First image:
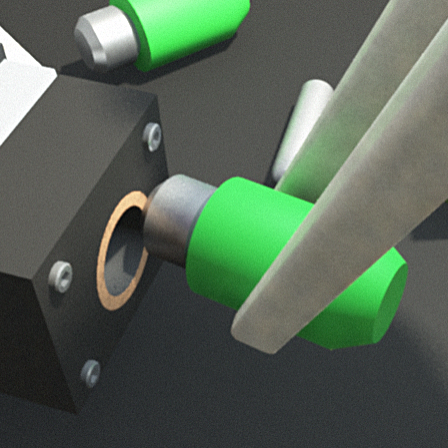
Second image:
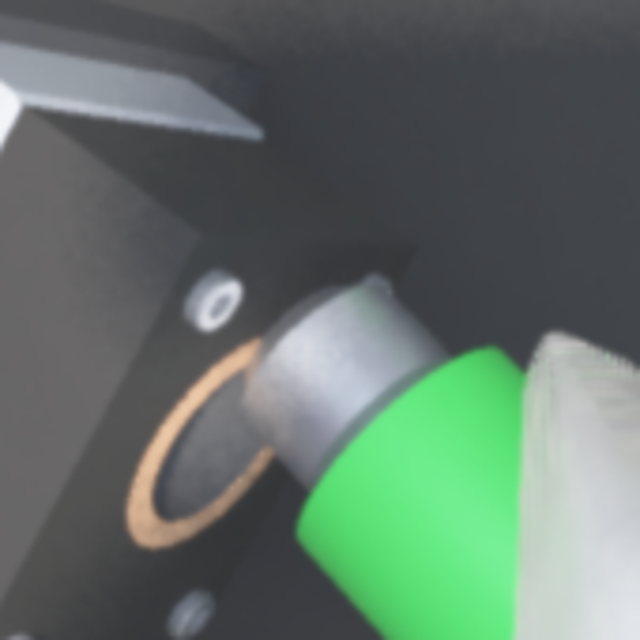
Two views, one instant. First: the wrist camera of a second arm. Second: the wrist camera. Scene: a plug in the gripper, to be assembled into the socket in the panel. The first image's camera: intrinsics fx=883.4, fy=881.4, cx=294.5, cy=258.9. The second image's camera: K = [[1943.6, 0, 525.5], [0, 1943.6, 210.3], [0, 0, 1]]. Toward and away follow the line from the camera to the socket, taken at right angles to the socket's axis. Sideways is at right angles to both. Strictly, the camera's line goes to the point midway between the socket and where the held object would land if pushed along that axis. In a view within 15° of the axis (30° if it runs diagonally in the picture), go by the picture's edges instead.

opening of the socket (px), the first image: (125, 250)
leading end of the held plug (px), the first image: (157, 211)
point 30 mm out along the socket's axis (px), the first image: (281, 288)
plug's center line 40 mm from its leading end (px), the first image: (345, 285)
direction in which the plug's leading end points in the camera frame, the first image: [-0.88, -0.35, 0.31]
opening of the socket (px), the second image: (222, 440)
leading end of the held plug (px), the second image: (298, 335)
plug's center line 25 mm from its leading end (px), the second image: (492, 543)
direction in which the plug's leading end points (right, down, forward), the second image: [-0.68, -0.66, 0.32]
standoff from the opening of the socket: 1 mm
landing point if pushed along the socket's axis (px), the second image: (288, 327)
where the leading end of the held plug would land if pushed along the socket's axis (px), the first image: (151, 210)
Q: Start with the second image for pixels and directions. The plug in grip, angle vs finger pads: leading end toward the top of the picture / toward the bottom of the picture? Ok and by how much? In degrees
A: up, 17°
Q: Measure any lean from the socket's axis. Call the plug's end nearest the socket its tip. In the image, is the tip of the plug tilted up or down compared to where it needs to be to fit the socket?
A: up
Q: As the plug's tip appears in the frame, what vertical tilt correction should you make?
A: Tip tilted down
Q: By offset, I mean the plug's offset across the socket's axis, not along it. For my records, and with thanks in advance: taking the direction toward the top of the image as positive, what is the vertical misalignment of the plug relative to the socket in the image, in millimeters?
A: +11 mm
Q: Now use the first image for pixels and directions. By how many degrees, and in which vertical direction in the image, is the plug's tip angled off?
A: 8° up
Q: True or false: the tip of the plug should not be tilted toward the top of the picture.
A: True
